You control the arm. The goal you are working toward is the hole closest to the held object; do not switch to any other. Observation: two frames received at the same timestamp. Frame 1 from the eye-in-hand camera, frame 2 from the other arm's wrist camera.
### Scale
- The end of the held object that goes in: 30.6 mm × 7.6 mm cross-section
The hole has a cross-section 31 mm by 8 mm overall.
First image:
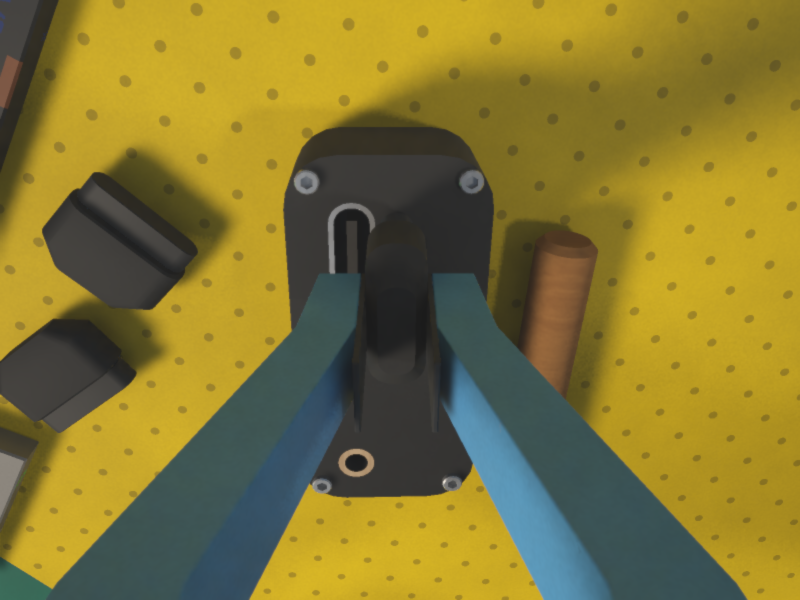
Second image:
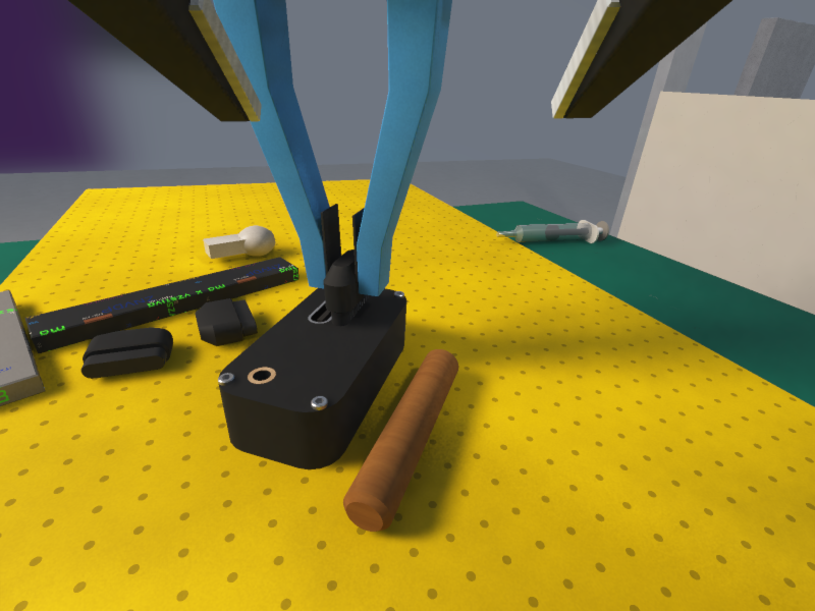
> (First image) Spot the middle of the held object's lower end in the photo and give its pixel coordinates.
(396, 275)

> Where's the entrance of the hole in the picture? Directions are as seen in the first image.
(352, 273)

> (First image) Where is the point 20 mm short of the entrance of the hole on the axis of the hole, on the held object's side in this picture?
(350, 314)

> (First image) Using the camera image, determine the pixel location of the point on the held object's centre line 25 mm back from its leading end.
(396, 331)

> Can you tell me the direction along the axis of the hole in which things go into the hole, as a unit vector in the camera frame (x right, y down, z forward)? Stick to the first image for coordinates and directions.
[-0.04, -0.46, 0.89]

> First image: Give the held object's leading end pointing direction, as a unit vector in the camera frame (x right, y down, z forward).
[0.00, -0.47, 0.88]

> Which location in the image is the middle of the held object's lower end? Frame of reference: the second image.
(351, 309)

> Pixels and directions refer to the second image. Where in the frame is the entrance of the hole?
(331, 306)

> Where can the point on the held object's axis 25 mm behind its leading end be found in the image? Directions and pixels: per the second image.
(348, 258)

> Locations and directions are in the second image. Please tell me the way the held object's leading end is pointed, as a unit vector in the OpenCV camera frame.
[-0.01, 0.88, 0.48]

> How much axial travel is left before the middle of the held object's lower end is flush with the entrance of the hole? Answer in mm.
0.5 mm

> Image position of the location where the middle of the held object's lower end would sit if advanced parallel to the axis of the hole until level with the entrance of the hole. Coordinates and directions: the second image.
(351, 310)

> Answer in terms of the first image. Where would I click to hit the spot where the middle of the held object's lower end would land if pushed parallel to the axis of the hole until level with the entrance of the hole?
(396, 274)

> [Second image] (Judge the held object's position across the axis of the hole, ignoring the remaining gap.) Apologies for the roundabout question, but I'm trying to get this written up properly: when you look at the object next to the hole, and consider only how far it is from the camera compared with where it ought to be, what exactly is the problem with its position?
It's too close to the camera

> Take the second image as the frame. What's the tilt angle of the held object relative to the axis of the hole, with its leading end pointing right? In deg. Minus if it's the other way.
2.4

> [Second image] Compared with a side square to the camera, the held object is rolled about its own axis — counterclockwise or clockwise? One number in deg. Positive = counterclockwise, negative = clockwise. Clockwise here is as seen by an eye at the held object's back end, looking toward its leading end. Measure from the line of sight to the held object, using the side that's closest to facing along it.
-24.6

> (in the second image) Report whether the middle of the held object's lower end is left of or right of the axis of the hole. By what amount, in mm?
right, 8.8 mm

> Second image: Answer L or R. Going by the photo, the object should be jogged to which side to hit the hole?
L

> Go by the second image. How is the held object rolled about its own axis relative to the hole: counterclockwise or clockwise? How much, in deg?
counterclockwise, 0.7°
